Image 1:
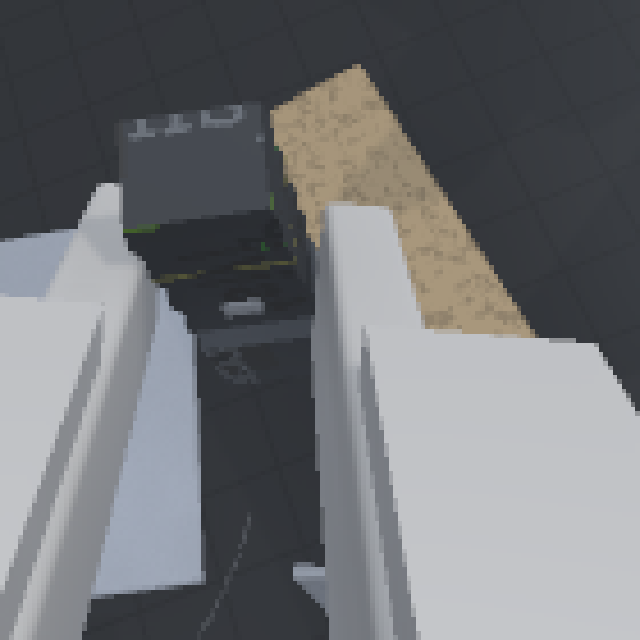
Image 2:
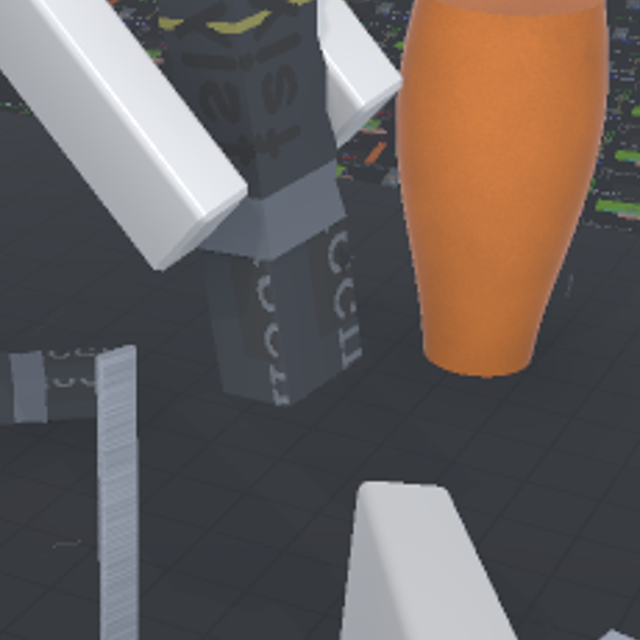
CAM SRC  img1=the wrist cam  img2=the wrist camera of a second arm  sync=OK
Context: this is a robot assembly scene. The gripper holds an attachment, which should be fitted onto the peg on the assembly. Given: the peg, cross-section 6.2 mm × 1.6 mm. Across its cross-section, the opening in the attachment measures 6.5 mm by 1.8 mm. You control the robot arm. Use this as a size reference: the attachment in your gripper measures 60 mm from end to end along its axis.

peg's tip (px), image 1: (316, 572)
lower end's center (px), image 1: (280, 338)
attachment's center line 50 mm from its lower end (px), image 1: (212, 204)
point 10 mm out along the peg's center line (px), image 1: (298, 552)
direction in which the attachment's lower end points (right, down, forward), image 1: [0.11, 0.37, 0.92]
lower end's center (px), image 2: (293, 375)
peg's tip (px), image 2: (116, 352)
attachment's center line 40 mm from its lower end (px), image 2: (247, 62)
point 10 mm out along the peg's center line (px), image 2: (115, 283)
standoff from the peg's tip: 6 mm
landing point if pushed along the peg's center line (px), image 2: (291, 418)
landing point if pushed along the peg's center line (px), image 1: (291, 356)

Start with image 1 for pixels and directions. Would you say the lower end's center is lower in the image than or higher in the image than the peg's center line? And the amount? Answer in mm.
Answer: higher, 29 mm

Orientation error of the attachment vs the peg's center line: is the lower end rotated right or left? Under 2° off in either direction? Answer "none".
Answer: left

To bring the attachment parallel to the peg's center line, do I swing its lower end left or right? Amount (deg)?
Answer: right, 6°

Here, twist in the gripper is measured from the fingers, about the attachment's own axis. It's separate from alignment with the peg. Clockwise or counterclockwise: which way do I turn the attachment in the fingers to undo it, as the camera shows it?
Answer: clockwise

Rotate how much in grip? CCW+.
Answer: -10°

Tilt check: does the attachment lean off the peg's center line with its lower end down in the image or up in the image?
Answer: up

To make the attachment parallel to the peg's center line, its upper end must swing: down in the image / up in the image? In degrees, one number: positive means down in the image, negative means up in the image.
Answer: -8

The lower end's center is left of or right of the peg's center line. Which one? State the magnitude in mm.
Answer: left, 3 mm

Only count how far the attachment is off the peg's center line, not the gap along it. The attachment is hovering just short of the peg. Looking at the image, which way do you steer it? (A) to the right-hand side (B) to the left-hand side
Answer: A

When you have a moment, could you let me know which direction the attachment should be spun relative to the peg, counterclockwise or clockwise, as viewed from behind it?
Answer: Clockwise

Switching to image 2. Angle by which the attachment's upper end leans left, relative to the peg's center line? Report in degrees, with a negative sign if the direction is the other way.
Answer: 10
